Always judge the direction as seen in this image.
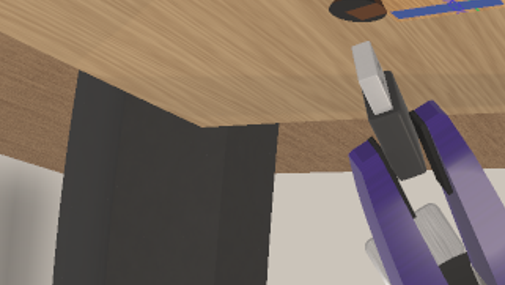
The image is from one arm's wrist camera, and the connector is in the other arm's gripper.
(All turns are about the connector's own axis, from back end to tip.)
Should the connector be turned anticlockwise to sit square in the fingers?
yes
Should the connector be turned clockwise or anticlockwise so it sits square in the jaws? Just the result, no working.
anticlockwise
